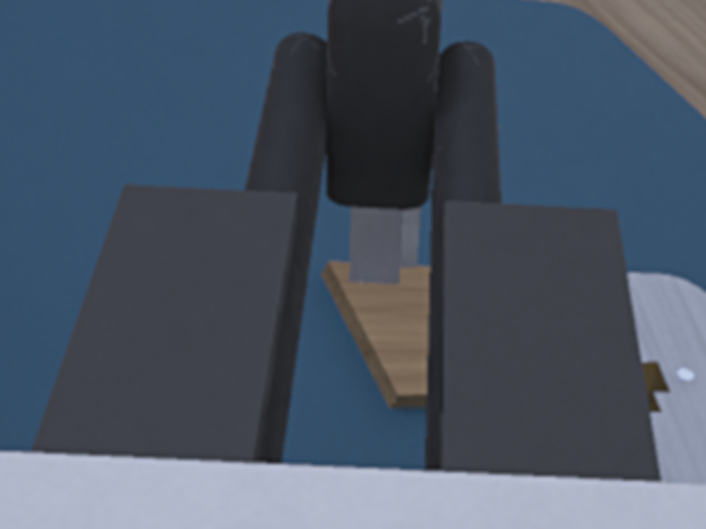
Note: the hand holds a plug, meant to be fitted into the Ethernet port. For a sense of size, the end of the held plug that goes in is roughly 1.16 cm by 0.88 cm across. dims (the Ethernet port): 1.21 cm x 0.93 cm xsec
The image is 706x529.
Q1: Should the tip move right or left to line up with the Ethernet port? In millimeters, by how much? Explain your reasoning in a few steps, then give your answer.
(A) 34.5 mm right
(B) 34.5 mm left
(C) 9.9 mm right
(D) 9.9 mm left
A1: Tip at [376, 254], Ethernet port at [621, 377]
Gap along the axis ≈ 4.2 mm
Pushed straight in, it lands at [373, 278]
Its miss has a component of 261.5 px left
Scale that way ≈ 7.58 px/mm
Offset = 261.5 / 7.58 = 34.5 mm
So: A
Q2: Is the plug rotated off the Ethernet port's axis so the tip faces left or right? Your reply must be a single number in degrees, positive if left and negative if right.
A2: -3
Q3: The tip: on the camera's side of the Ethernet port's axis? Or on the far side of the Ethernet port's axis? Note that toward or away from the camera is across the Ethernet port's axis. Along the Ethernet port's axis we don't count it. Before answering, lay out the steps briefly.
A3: Tip at [376, 254], Ethernet port at [621, 377]
Gap along the axis ≈ 4.2 mm
Pushed straight in, it lands at [373, 278]
Its miss has a component of 47.6 px away from the camera
Scale that way ≈ 5.05 px/mm
Offset = 47.6 / 5.05 = 9.4 mm
So: Far side
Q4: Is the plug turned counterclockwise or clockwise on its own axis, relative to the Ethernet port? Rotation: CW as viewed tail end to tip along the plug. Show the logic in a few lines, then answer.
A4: Across its tip, its midline runs from [343, 253] to [408, 256]
Matched to the Ethernet port, that would run from [343, 256] to [408, 253]
So it's rolled about 9° clockwise
So: Clockwise
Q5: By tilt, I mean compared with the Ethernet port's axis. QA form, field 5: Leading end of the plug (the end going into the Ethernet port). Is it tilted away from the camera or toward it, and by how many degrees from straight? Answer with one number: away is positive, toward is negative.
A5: 4°
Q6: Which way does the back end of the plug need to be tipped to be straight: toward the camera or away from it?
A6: The back end needs to be tipped away from the camera.
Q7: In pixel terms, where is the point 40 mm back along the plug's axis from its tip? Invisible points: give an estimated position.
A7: [386, 1]
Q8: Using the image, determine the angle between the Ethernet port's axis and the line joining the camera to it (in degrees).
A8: 48 degrees
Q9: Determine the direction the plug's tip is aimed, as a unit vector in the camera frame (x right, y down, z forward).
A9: [-0.06, 0.85, 0.53]
